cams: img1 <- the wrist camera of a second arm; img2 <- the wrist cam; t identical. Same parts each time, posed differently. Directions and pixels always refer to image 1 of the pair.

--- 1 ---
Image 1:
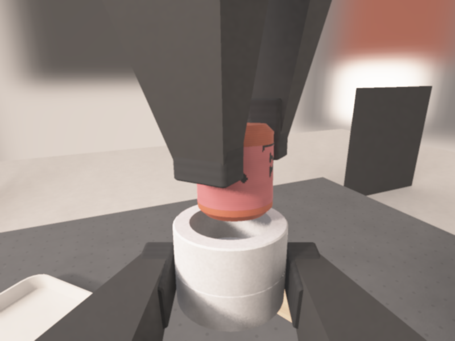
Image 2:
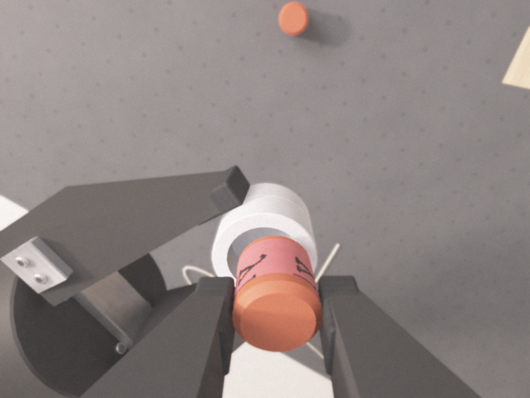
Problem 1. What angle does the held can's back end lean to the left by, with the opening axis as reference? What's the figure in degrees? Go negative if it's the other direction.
+1
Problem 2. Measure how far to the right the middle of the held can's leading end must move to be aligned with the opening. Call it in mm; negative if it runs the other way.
-1.4
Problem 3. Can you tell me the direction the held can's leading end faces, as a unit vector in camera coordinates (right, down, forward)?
[0.02, 0.98, 0.21]

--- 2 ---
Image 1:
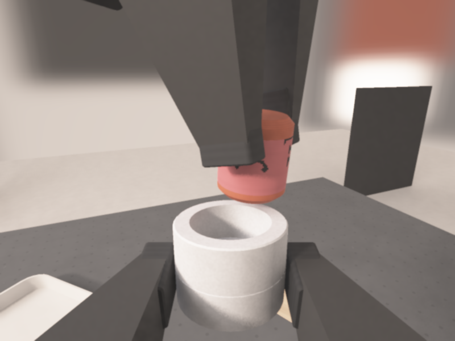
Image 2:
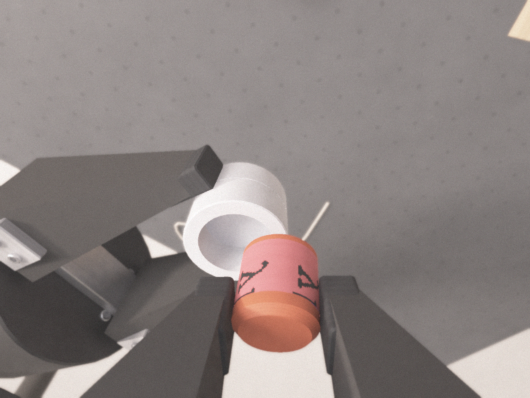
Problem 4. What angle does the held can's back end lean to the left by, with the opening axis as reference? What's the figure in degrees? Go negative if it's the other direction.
-4
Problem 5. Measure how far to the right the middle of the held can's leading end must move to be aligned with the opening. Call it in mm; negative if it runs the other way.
-6.1
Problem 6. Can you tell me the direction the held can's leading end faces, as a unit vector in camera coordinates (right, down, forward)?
[-0.06, 0.93, 0.37]

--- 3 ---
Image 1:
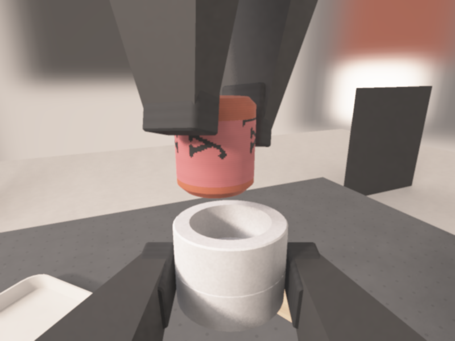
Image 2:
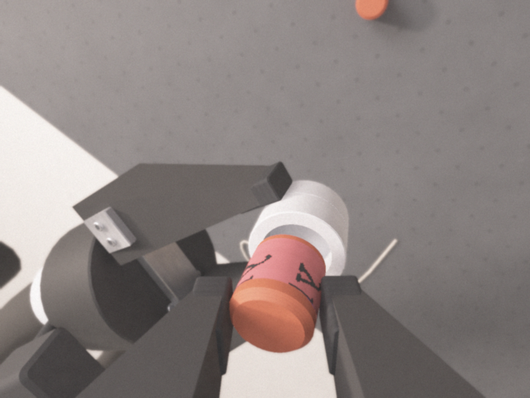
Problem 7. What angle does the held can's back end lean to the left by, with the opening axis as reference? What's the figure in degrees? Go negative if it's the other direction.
0
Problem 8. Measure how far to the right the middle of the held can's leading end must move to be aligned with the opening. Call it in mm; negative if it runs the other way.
+4.2
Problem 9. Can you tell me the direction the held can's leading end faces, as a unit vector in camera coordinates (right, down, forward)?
[0.00, 0.95, 0.30]

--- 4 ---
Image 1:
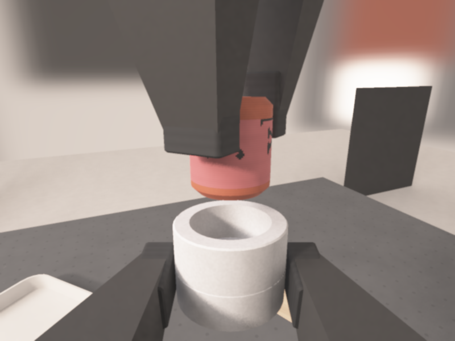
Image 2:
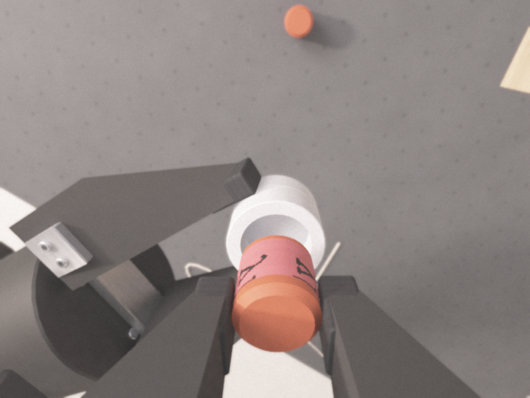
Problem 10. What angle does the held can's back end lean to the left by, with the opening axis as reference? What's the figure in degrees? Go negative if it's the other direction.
0
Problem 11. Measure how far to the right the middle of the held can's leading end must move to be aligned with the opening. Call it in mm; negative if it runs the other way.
0.0
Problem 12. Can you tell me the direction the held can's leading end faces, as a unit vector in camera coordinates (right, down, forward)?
[0.00, 0.97, 0.26]

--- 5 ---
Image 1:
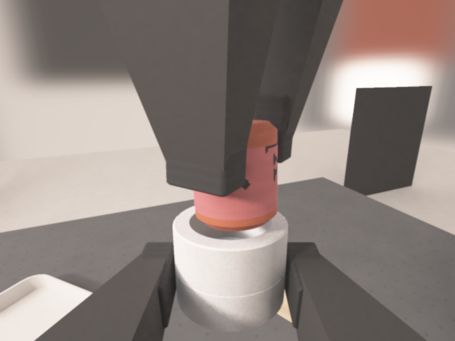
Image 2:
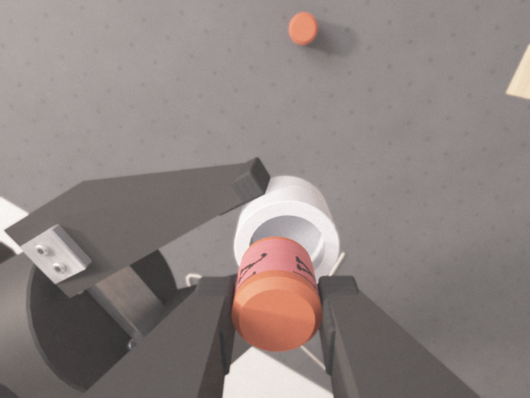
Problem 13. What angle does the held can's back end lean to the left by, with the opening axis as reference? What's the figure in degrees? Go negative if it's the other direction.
+2
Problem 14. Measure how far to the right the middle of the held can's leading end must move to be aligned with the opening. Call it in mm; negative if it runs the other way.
-1.7
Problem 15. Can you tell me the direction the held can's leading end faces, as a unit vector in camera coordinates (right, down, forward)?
[0.04, 0.97, 0.24]

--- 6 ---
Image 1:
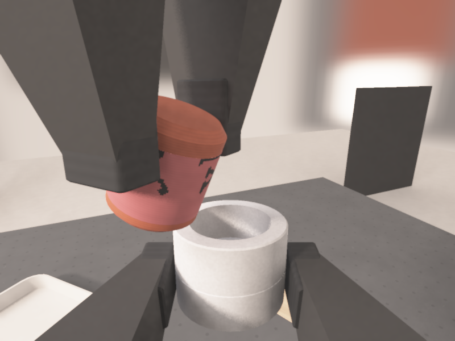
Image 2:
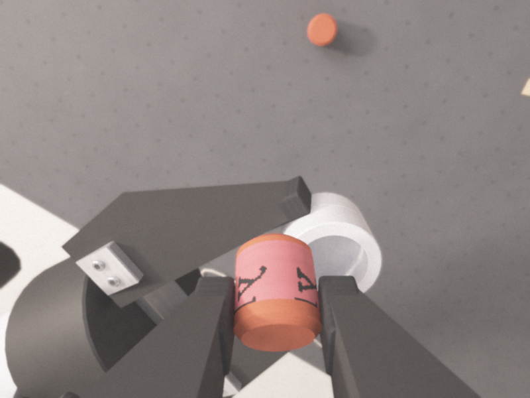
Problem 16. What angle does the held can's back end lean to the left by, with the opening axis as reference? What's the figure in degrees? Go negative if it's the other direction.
-19
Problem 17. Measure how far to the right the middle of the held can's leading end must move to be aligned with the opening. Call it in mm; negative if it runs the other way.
+20.6
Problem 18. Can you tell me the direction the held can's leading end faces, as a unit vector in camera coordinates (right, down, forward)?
[-0.35, 0.85, 0.40]
